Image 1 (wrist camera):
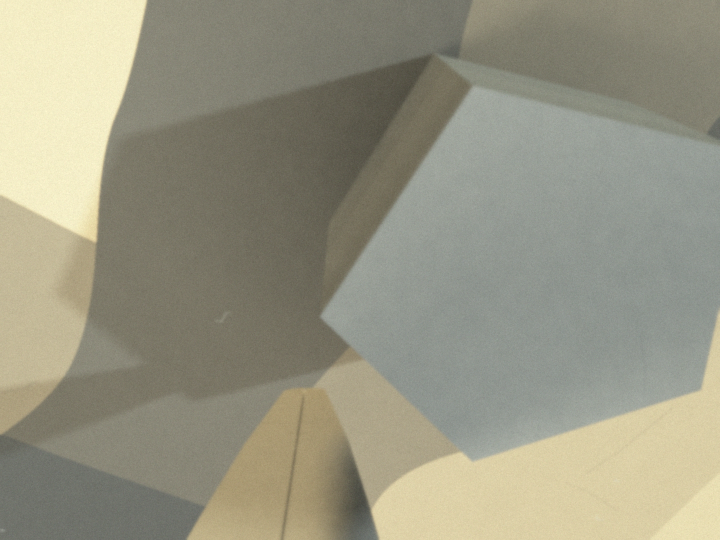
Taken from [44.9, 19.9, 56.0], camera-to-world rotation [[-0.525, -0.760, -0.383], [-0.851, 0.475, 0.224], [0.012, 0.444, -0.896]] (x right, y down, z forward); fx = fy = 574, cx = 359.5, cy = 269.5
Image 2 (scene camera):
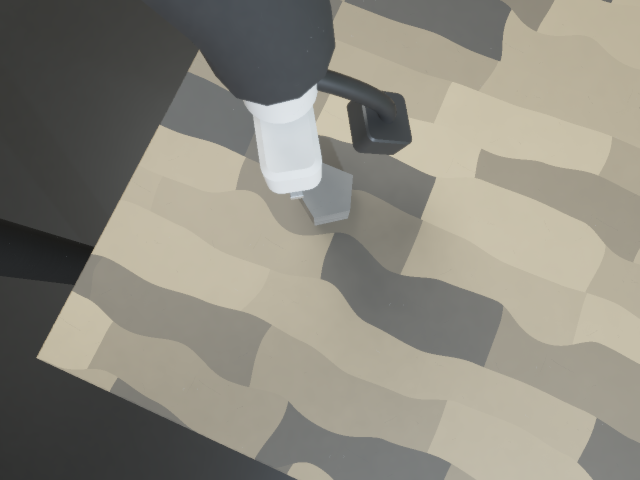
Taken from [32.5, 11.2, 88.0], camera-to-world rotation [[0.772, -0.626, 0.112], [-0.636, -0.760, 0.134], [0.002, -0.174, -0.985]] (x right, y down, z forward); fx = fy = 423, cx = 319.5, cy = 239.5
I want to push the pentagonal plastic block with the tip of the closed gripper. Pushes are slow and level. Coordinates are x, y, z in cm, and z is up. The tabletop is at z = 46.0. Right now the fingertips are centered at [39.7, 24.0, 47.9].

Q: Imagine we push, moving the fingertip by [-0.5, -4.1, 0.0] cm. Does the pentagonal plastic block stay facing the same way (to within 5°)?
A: No.
